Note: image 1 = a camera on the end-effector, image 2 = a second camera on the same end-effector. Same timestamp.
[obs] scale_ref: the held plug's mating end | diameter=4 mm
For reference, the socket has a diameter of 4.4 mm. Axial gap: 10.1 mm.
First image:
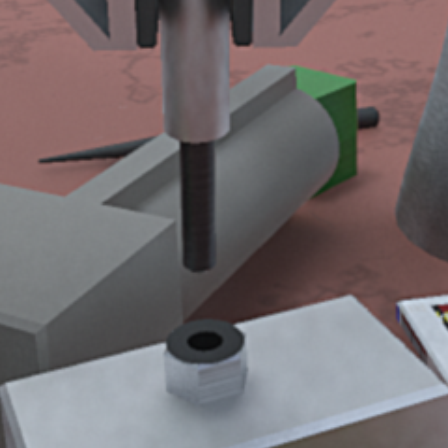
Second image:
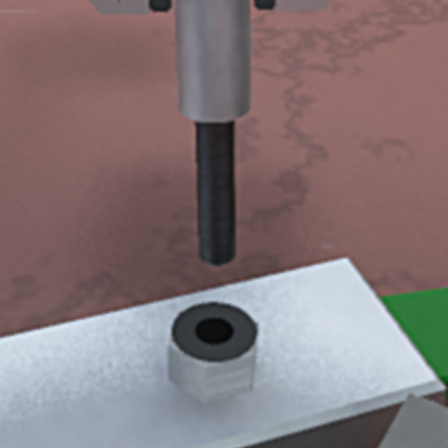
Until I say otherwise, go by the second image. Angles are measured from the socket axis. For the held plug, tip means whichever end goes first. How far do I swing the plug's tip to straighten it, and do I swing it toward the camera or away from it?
5°, away from the camera
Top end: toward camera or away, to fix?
toward
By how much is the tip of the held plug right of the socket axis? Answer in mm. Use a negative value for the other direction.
0.1
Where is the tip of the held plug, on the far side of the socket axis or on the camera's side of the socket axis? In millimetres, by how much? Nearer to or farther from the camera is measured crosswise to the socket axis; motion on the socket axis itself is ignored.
0.0 mm
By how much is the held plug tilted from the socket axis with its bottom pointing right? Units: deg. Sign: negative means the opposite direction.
2
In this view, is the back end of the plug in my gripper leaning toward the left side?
Yes
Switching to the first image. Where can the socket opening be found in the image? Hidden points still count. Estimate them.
(205, 341)
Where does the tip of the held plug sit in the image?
(199, 266)
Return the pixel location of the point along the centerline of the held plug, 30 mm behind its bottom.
(194, 24)
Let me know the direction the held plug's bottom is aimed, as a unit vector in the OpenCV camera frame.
[0.02, 0.92, 0.40]
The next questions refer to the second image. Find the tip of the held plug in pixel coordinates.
(217, 258)
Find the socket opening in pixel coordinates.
(214, 331)
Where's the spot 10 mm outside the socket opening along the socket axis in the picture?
(216, 259)
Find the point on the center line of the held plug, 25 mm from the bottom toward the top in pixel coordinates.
(213, 40)
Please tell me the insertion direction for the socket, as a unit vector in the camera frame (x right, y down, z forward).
[-0.02, 0.88, 0.48]
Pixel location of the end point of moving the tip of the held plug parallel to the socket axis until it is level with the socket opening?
(215, 331)
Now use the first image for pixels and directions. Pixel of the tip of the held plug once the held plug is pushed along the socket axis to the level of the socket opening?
(204, 341)
